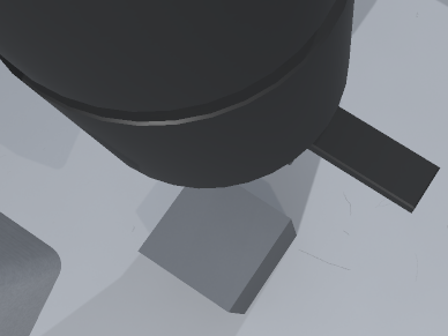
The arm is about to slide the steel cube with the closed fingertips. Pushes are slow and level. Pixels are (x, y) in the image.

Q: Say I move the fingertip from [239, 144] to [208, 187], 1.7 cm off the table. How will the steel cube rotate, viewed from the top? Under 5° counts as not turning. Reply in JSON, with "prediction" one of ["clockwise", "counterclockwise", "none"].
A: {"prediction": "counterclockwise"}
